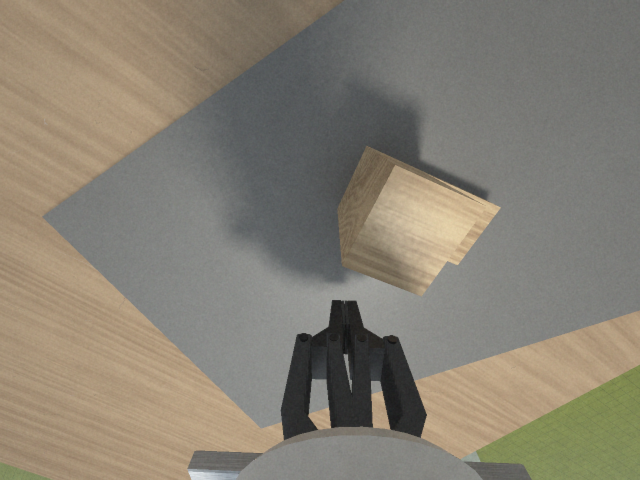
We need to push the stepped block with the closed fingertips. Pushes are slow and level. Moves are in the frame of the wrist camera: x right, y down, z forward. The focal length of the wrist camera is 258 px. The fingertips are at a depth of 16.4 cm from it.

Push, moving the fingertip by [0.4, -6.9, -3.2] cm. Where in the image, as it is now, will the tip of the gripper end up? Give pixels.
[357, 197]

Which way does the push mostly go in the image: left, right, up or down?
up

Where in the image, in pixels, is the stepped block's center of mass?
[401, 210]

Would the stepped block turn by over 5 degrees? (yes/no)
yes
